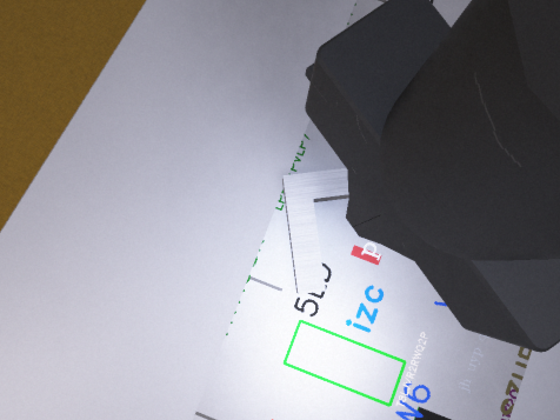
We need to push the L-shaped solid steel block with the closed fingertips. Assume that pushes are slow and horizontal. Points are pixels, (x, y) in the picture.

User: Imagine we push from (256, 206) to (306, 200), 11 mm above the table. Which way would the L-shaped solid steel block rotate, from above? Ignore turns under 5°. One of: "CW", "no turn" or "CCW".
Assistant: CW
